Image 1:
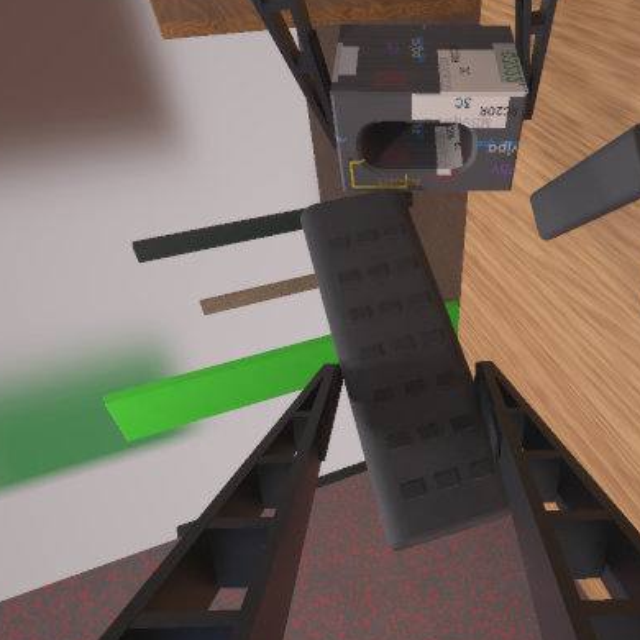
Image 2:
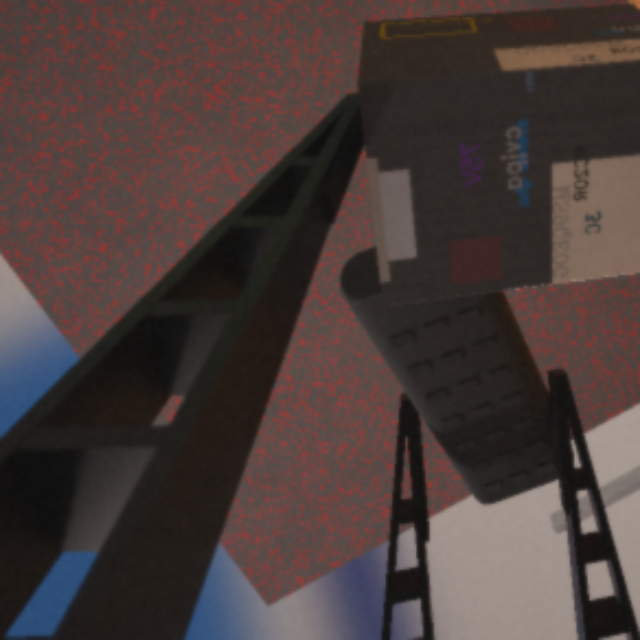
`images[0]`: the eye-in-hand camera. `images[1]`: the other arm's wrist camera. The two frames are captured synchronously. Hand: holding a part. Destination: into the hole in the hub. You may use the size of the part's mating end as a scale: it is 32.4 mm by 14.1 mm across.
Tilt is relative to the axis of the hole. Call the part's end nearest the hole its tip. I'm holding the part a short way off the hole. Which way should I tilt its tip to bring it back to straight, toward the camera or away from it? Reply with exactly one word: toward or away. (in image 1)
away

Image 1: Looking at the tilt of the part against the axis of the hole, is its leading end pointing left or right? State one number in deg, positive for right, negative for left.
-17

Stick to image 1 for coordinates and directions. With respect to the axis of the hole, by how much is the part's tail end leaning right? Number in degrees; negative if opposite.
17

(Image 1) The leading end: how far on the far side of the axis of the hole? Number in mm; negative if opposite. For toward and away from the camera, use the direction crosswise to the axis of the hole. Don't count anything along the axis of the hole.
16

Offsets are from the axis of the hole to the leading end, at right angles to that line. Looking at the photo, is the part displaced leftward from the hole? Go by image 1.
Yes

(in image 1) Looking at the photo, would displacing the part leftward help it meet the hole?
No

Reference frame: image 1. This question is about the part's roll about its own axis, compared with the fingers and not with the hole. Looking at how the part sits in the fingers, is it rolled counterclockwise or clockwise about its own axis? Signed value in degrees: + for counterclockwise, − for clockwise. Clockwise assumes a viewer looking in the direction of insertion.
-2
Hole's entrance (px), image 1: [416, 148]
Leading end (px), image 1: [353, 210]
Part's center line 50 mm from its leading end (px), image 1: [398, 349]
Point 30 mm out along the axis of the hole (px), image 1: [418, 213]
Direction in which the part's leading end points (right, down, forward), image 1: [-0.30, -0.87, 0.40]
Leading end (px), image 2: [407, 255]
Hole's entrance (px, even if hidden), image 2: [503, 240]
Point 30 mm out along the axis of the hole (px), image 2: [507, 355]
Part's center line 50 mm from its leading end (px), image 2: [474, 379]
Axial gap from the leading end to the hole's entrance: 11 mm
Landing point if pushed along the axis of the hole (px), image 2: [403, 214]
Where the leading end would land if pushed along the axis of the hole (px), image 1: [354, 189]
